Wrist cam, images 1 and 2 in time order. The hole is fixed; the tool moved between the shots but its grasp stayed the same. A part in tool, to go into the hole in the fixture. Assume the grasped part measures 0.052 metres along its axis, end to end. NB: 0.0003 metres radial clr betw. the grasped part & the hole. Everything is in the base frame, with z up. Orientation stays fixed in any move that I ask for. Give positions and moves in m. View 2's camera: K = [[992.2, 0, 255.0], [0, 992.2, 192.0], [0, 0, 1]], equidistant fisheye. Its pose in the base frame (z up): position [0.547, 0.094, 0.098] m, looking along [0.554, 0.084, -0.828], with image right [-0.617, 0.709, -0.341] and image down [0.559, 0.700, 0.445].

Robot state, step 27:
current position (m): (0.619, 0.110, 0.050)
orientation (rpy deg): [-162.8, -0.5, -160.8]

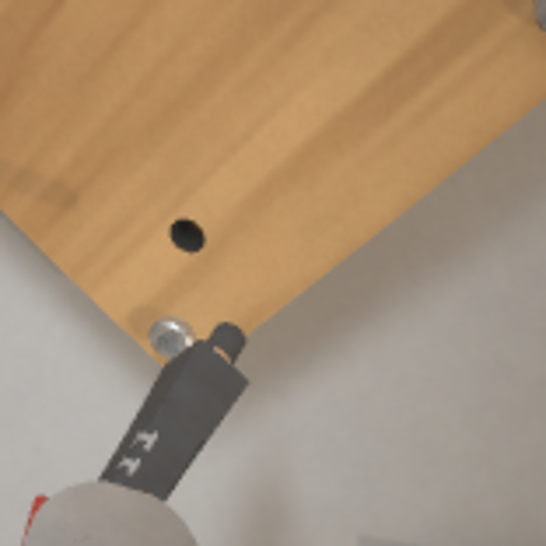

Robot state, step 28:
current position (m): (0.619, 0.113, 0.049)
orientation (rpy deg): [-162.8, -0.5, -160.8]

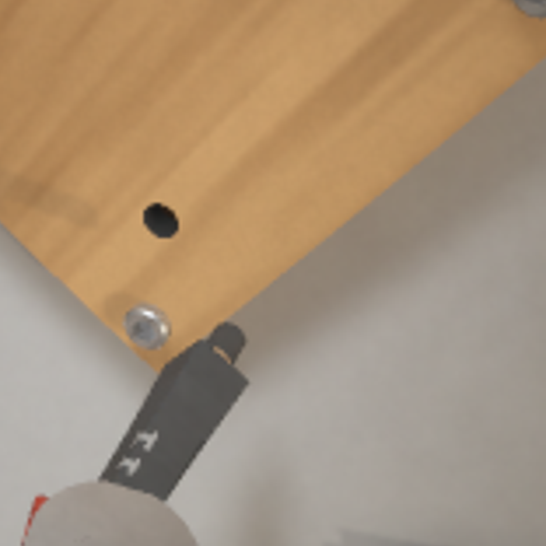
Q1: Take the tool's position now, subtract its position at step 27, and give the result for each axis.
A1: (0.000, 0.003, -0.001)

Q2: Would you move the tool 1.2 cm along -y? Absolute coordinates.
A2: (0.619, 0.101, 0.049)
